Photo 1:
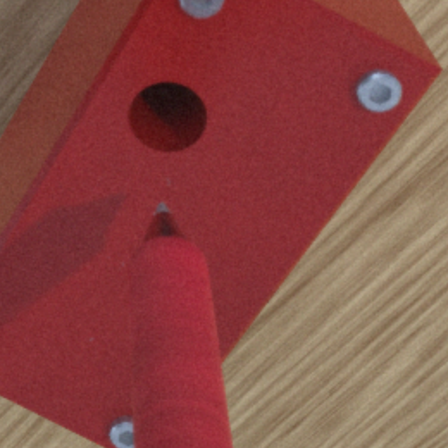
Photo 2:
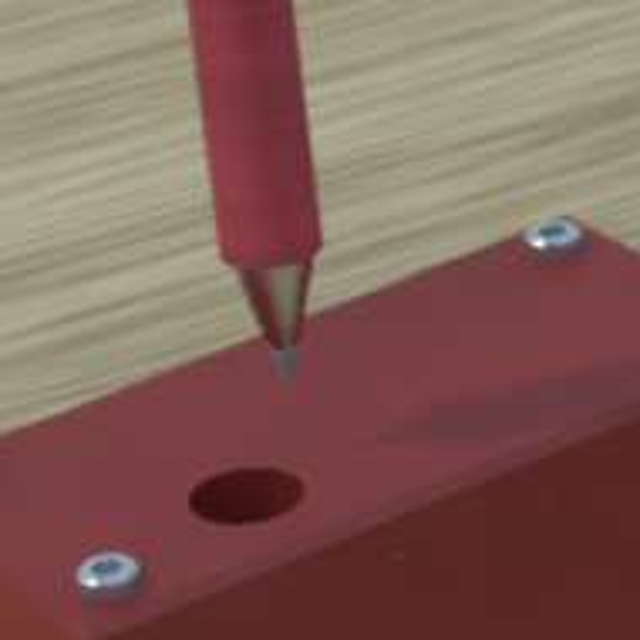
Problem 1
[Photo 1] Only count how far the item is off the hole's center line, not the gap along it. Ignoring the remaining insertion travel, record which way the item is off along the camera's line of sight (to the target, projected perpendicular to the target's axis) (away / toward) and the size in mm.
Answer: Away, 8 mm
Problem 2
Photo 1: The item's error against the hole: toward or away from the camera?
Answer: Away
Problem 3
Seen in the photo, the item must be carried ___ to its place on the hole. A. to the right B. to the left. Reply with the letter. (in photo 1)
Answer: A
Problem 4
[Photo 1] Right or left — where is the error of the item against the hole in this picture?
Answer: Left
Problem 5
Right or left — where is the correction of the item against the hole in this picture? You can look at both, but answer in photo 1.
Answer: Right
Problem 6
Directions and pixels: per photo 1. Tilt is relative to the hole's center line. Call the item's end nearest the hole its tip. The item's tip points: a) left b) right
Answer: a
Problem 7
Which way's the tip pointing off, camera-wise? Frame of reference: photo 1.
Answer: Toward the camera.
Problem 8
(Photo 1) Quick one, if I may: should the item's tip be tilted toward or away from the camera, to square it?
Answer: Away
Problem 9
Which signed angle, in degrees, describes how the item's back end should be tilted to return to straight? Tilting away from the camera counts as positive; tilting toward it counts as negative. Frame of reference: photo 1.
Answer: -5°
